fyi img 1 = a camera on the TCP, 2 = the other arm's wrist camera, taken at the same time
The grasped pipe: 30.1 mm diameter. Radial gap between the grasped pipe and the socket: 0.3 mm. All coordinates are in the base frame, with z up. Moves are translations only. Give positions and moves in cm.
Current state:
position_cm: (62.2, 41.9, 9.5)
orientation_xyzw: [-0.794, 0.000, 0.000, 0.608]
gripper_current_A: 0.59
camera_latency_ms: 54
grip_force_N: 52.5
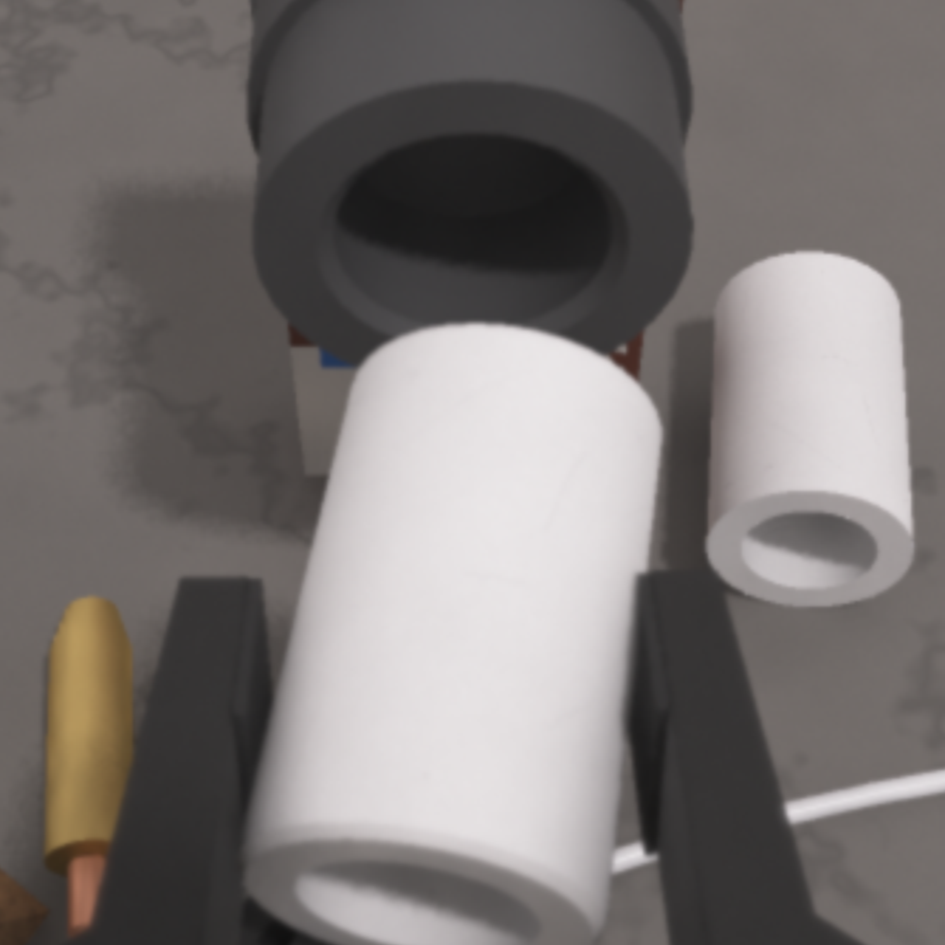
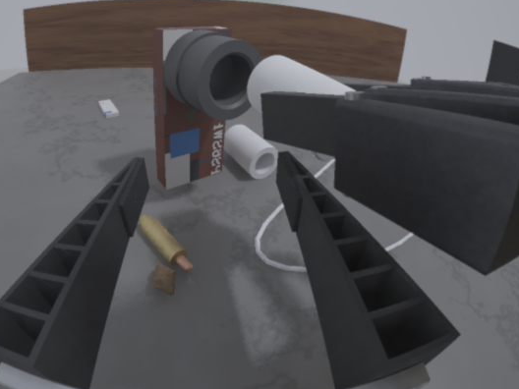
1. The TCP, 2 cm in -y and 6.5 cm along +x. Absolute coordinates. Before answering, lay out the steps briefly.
Now at (62.2, 41.9, 9.5)
Move by (6.5, -2.0, 0.0)
x: 62.2 + 6.5 = 68.7
y: 41.9 - 2.0 = 39.9
z: 9.5 + 0.0 = 9.5
=> (68.7, 39.9, 9.5)
